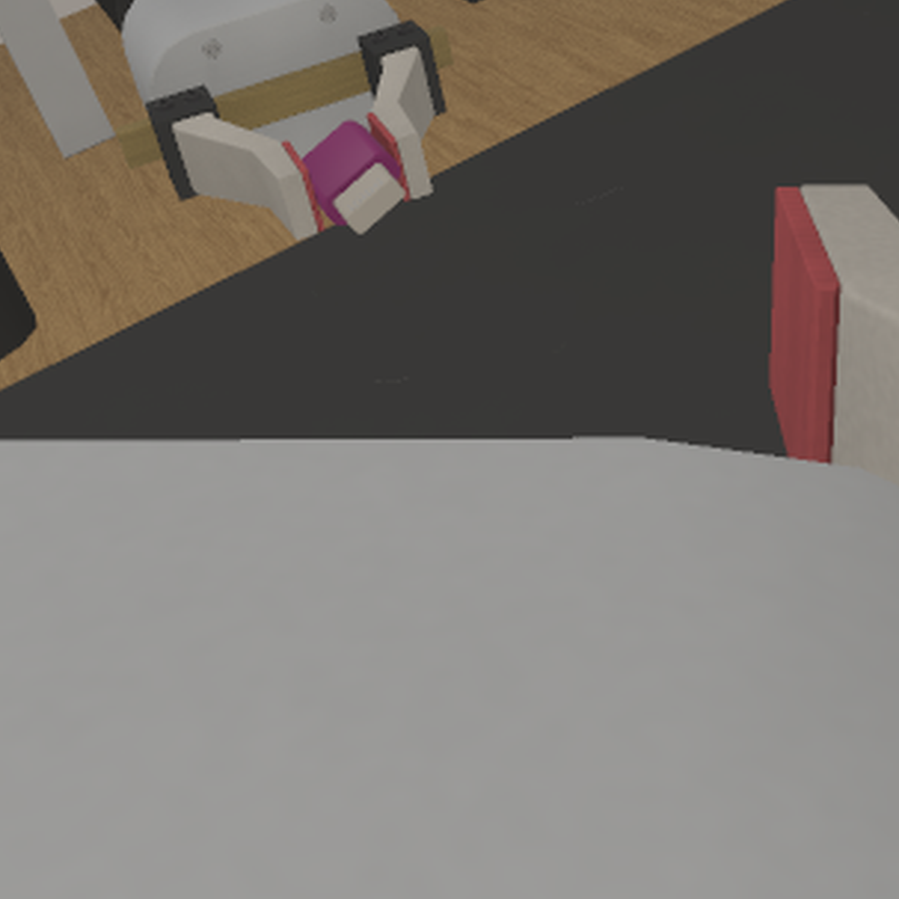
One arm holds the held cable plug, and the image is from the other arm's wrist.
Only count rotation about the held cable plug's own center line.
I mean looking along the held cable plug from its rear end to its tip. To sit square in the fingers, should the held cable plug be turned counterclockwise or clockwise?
Counterclockwise
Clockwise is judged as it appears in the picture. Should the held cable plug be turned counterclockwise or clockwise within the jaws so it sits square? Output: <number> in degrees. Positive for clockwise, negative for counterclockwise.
+25
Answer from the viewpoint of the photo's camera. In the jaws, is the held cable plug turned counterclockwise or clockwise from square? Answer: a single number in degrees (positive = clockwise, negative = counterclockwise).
-25
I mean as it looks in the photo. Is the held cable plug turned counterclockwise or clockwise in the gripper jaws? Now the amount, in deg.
Counterclockwise, 25 degrees
